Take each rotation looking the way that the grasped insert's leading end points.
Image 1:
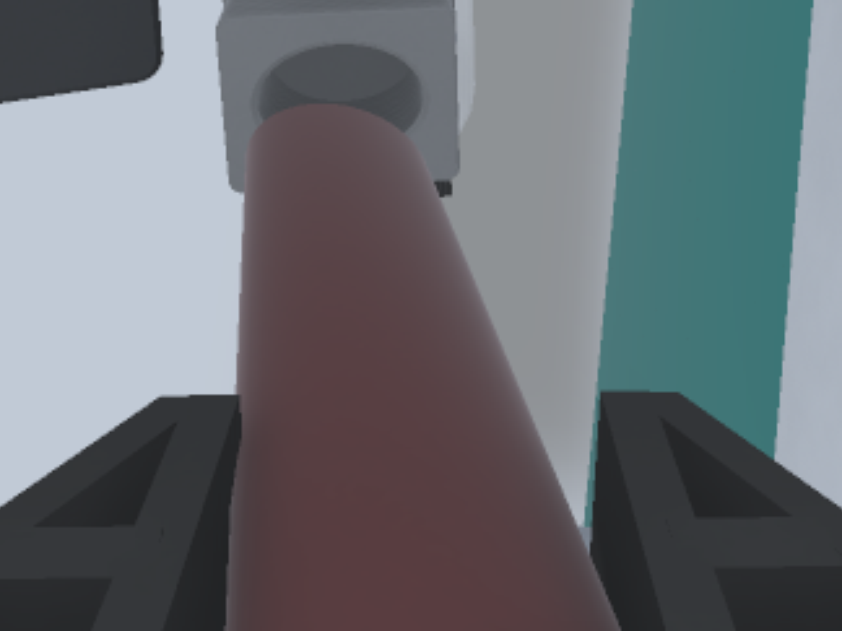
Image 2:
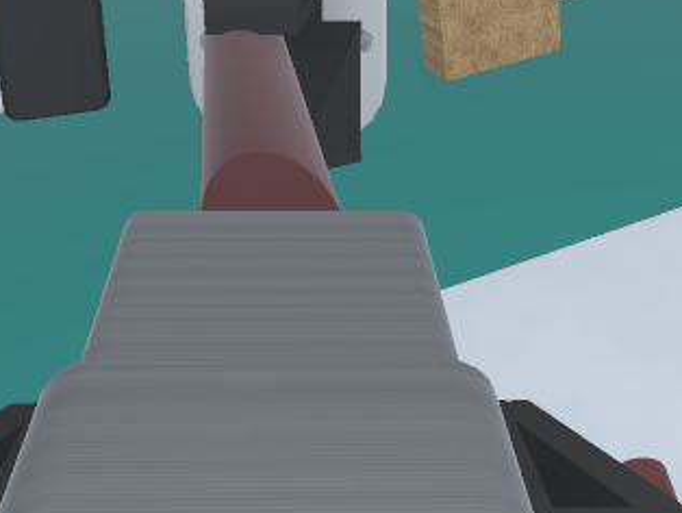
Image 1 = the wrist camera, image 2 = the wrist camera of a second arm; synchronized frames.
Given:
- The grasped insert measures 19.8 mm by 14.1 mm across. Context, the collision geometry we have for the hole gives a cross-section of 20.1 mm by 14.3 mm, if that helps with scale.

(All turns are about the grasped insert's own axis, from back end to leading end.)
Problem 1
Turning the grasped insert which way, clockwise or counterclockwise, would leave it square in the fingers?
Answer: counterclockwise
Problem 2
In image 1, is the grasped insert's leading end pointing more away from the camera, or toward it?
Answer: away
